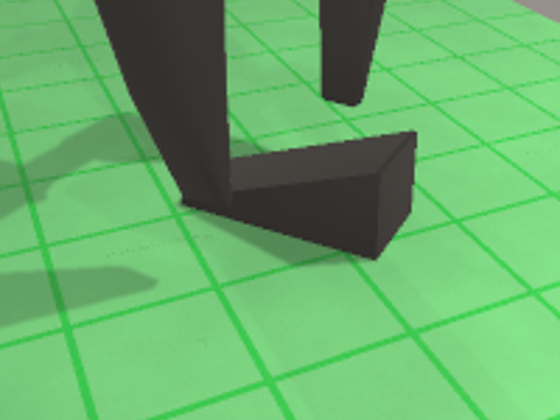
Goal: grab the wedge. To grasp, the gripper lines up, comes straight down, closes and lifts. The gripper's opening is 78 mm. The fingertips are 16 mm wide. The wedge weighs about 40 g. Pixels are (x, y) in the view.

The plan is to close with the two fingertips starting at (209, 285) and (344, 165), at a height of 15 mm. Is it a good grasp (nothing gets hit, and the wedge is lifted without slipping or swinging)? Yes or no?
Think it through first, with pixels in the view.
Way in: a finger hits the wedge at (363, 141).
Answer: No
